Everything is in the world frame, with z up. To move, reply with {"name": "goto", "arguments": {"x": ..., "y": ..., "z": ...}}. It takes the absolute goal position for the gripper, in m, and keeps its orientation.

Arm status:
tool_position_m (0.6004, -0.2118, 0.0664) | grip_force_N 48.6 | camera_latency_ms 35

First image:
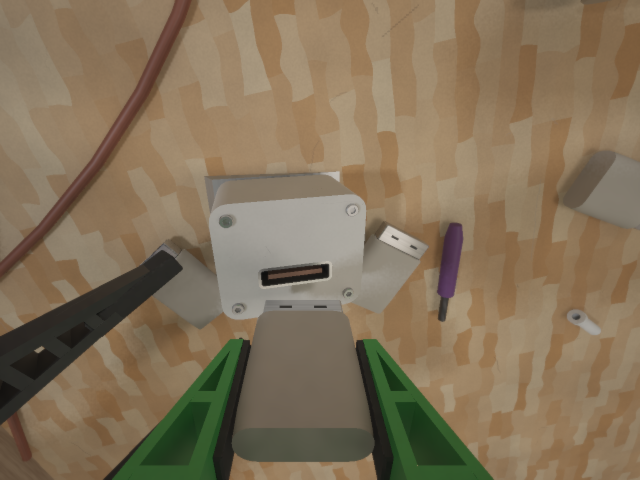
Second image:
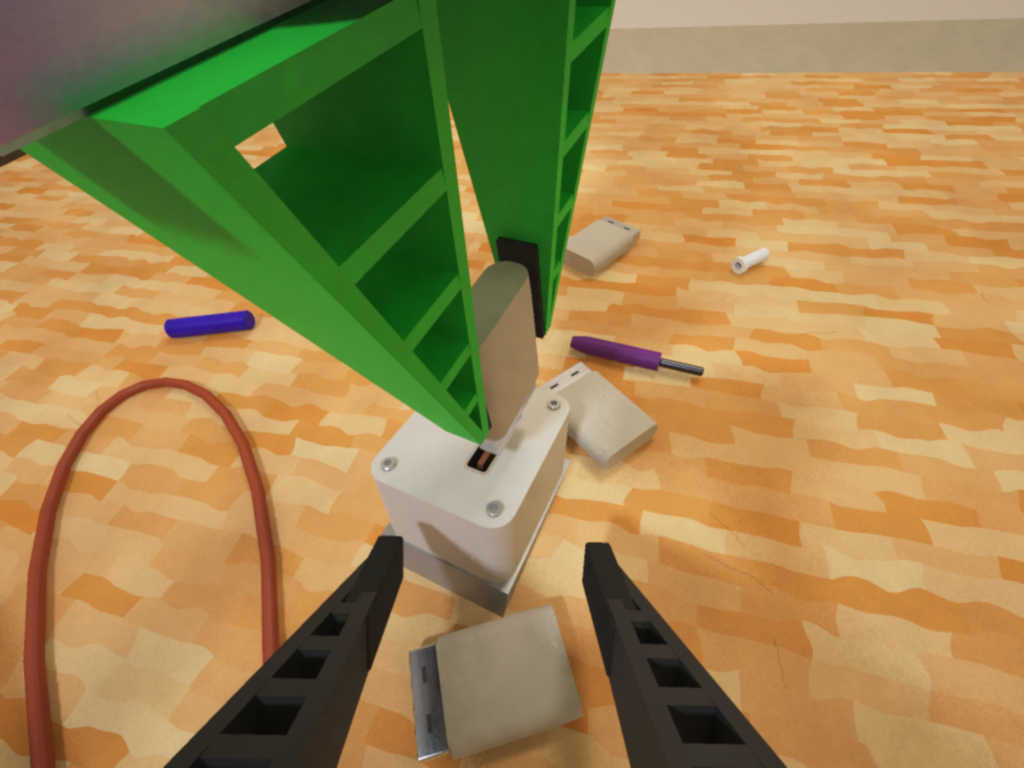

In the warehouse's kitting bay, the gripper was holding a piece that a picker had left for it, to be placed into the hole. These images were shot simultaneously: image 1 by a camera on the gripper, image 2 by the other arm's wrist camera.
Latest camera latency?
35 ms
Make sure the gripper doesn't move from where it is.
{"name": "goto", "arguments": {"x": 0.6004, "y": -0.2118, "z": 0.0664}}
